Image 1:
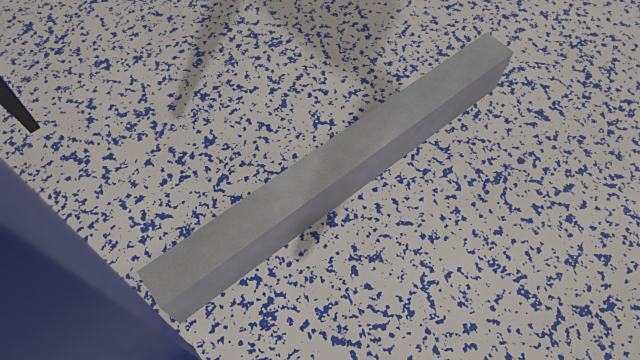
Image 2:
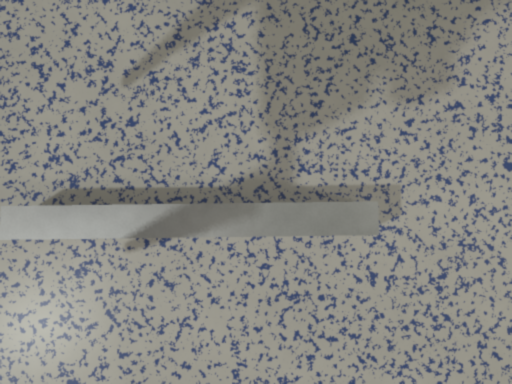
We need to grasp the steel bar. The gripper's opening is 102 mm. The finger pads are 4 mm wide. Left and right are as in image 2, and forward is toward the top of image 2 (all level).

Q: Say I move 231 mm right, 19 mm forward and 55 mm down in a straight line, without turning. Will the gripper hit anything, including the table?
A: No
